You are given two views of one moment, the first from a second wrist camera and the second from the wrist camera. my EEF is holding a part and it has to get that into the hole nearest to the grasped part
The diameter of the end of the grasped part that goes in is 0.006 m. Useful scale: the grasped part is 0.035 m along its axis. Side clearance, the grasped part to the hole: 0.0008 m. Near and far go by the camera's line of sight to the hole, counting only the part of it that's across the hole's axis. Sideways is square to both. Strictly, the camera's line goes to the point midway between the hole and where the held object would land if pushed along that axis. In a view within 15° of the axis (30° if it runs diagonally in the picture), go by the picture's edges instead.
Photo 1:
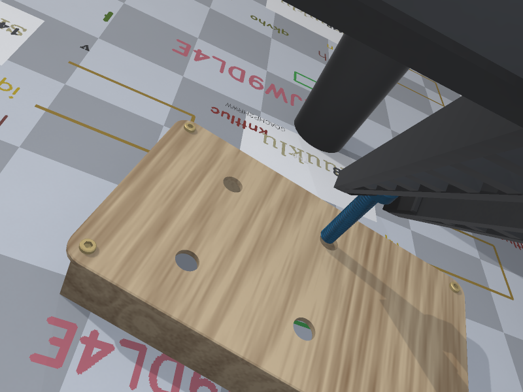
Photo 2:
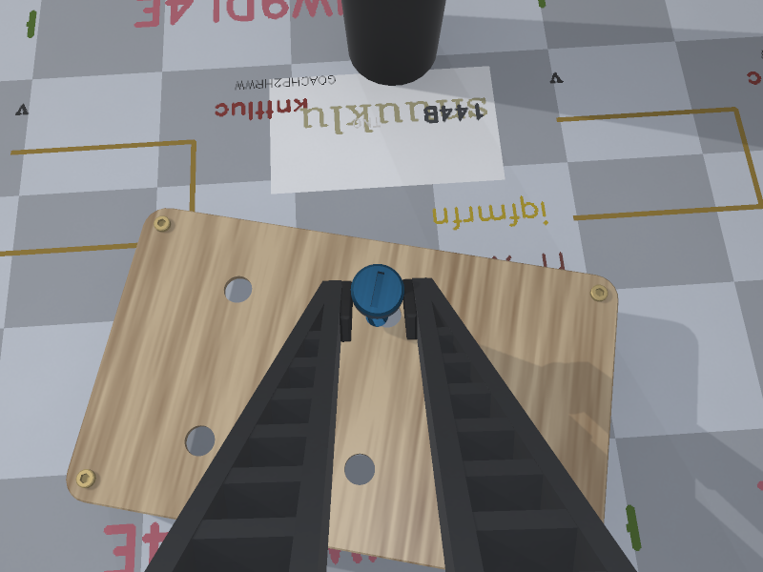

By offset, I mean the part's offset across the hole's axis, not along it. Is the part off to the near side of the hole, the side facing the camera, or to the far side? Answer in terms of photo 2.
near
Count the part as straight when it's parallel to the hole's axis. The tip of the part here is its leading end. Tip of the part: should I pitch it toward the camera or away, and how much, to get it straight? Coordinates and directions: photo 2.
Toward, 7.8°
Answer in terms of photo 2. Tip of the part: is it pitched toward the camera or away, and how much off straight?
Away, 7.8°
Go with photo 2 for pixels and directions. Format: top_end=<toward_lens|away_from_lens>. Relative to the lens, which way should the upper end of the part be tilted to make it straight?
top_end=away_from_lens
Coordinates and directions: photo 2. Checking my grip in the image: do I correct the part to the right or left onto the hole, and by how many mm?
Right, 2.6 mm
